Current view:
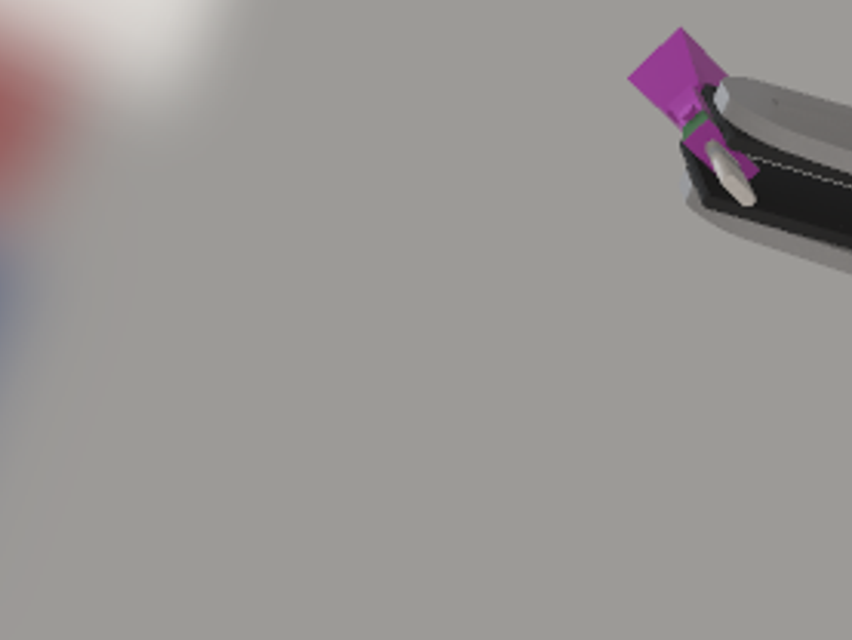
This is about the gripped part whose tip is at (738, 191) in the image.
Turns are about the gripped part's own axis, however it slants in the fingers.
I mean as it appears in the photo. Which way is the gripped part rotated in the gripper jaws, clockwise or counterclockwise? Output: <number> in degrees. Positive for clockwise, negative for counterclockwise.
26

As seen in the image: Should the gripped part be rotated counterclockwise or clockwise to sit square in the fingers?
counterclockwise

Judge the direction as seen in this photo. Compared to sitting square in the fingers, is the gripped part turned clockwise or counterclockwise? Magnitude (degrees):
26 degrees clockwise
